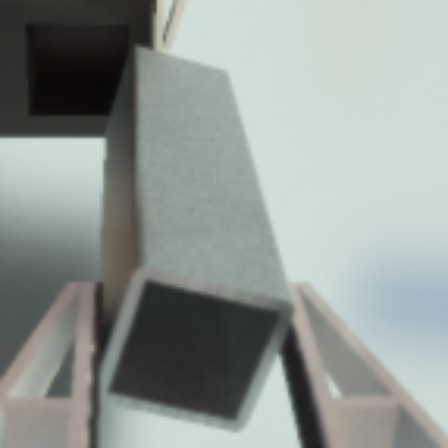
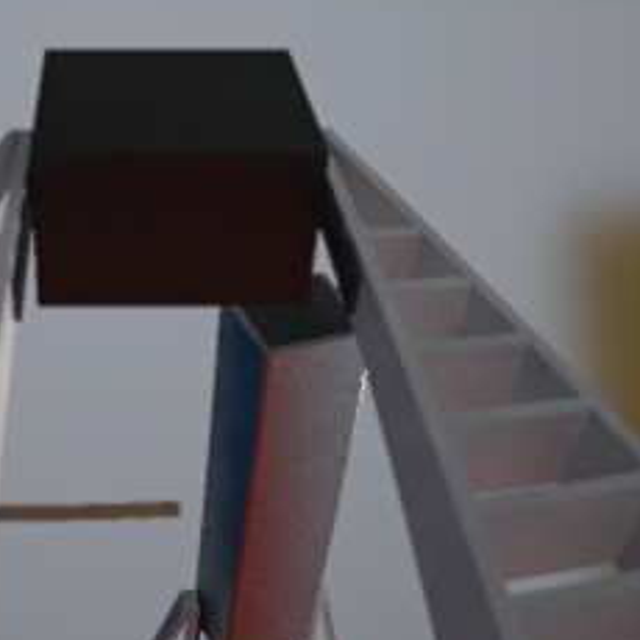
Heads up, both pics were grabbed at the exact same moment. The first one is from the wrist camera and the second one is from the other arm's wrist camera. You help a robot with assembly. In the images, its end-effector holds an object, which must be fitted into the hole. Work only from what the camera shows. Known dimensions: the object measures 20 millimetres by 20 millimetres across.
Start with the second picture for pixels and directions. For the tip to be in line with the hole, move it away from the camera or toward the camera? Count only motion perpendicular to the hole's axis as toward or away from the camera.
toward
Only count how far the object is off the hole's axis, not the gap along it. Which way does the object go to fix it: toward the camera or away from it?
Toward the camera, 3.6 mm.
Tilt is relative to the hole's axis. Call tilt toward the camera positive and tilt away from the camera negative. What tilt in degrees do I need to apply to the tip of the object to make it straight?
+6°
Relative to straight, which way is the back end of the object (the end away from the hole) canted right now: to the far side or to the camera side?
Camera side
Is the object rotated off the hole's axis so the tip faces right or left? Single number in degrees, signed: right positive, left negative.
-1
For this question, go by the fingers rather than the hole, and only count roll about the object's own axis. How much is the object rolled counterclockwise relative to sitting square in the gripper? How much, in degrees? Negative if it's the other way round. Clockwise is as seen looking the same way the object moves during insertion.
-16
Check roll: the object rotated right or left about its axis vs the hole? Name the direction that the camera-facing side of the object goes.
right
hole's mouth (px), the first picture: [77, 71]
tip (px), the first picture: [166, 104]
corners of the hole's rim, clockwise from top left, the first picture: [25, 24], [128, 24], [127, 116], [28, 115]
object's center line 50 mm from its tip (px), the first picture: [178, 217]
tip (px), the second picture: [295, 310]
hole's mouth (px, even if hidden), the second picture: [191, 242]
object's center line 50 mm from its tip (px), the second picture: [267, 517]
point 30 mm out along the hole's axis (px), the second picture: [183, 379]
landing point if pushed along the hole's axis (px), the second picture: [305, 238]
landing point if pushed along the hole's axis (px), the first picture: [164, 73]
